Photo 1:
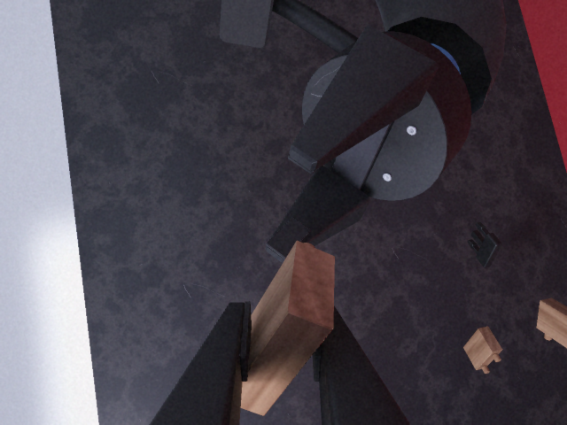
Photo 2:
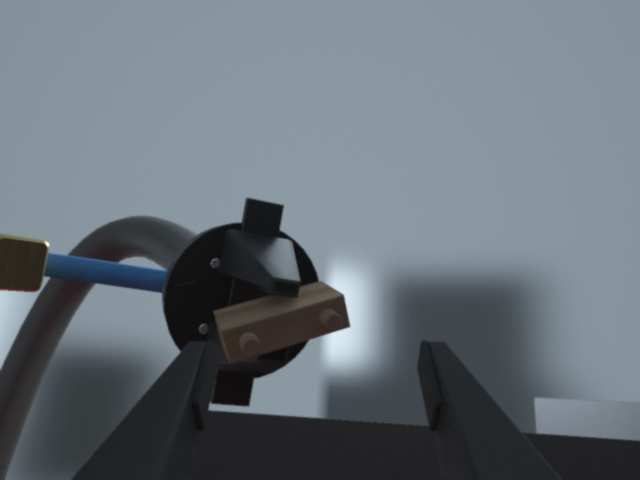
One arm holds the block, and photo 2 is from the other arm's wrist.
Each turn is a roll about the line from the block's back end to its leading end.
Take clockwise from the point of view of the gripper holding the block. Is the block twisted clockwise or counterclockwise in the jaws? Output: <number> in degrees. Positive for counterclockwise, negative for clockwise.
-24

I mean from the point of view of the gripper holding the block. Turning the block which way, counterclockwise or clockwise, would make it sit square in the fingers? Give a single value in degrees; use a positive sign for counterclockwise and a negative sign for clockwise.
24

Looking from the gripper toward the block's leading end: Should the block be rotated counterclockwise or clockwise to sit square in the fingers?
Counterclockwise

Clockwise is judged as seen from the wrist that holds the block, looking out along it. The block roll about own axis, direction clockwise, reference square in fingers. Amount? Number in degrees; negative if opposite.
24
